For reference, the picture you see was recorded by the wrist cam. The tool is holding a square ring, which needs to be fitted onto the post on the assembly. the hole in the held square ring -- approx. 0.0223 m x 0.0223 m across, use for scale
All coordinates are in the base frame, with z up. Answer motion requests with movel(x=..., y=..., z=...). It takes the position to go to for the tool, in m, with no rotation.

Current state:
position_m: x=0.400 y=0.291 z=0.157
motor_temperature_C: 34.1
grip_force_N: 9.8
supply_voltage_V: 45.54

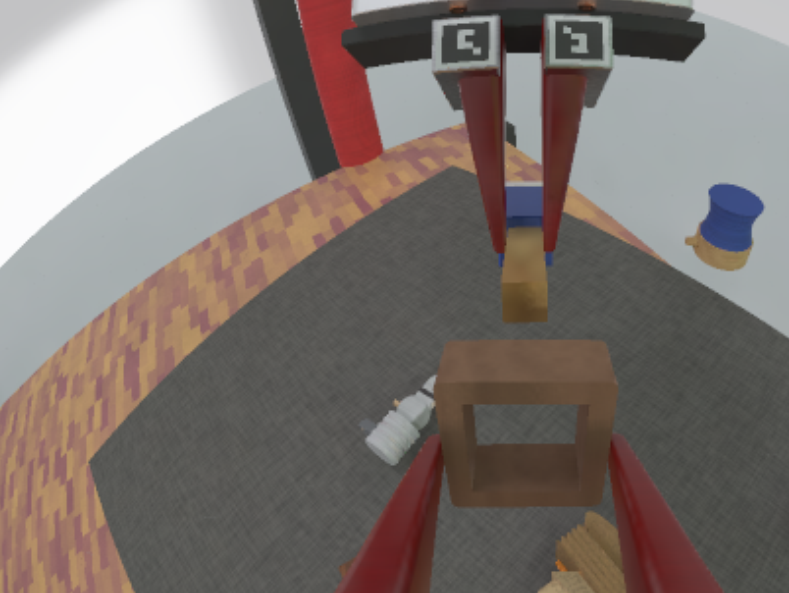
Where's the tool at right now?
x=0.400 y=0.291 z=0.157
